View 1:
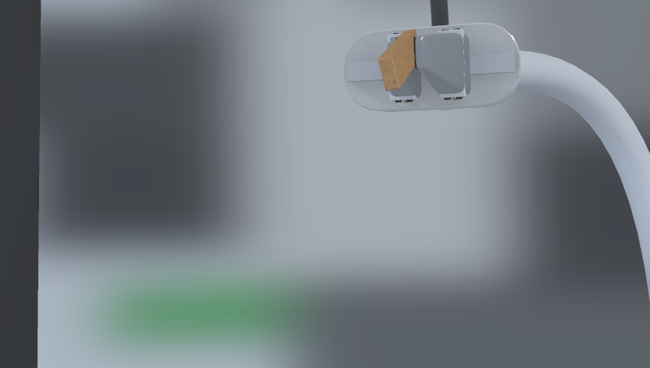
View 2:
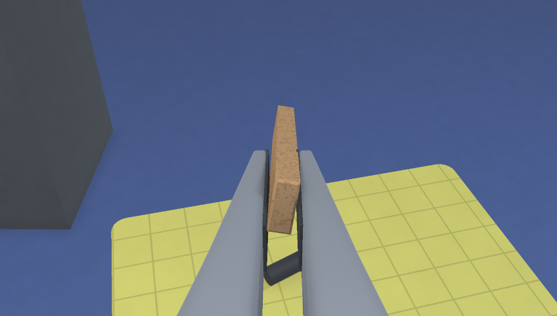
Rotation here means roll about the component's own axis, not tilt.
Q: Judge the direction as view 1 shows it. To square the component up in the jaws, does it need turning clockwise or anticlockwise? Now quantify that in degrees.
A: 9 degrees clockwise
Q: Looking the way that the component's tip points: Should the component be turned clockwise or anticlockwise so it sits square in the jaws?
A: Anticlockwise
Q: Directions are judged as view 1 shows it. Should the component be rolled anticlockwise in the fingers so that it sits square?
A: No
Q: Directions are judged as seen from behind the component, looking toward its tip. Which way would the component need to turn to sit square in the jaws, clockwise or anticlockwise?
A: Anticlockwise
